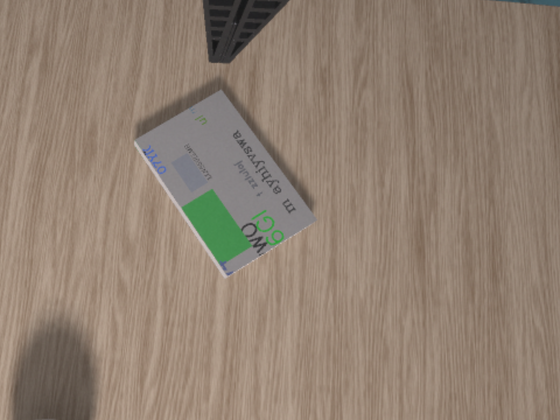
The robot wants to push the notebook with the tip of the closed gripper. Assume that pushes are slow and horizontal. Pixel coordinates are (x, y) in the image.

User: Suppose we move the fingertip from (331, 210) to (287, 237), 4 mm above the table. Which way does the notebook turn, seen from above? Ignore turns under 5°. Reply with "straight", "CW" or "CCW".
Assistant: CW
